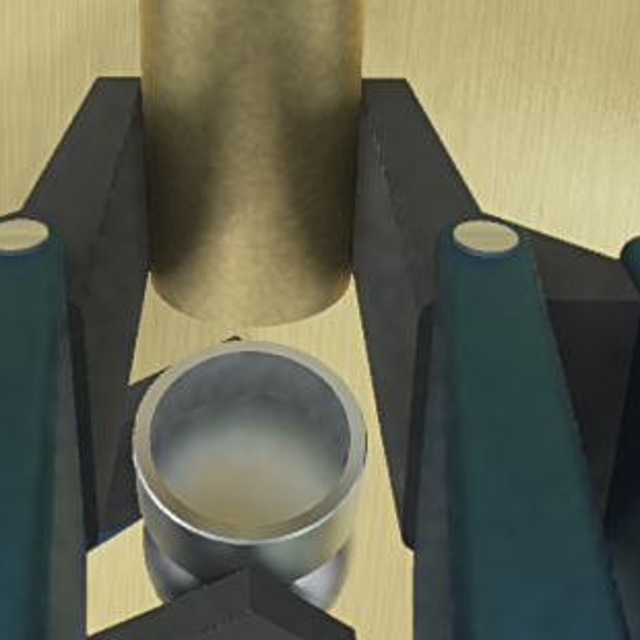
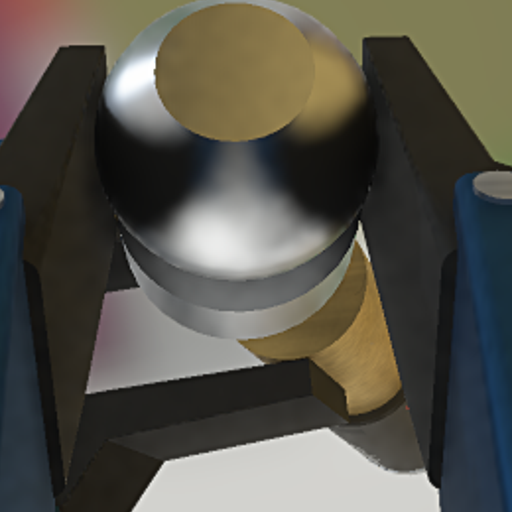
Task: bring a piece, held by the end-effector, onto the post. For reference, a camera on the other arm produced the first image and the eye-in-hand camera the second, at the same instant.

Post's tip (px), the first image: (250, 270)
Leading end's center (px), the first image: (250, 432)
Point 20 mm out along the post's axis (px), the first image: (250, 405)
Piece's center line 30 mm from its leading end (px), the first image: (248, 547)
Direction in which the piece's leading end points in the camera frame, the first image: [0.00, -0.75, -0.67]
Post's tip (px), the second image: (288, 280)
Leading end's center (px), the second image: (238, 227)
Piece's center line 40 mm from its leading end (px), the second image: (234, 72)
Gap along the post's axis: 24.0 mm
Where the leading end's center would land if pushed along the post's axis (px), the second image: (285, 280)
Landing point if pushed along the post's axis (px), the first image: (250, 272)
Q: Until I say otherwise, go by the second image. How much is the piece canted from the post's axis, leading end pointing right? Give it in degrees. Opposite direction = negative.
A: -17
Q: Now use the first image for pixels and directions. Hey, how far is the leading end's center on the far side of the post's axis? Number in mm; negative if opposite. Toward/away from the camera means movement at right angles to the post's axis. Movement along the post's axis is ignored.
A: -0.5
